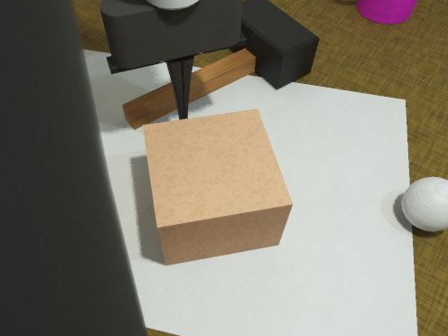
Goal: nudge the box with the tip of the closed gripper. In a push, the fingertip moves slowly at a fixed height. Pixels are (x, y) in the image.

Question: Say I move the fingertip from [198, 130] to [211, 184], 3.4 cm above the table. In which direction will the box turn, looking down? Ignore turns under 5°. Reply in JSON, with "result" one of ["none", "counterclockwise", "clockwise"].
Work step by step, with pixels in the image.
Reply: In the image, it goes mostly down.
The center of mass is at [212, 186].
The push's line passes through the center of mass.
Pushing down, through the center of mass, slides it with almost no turn.
Answer: {"result": "none"}
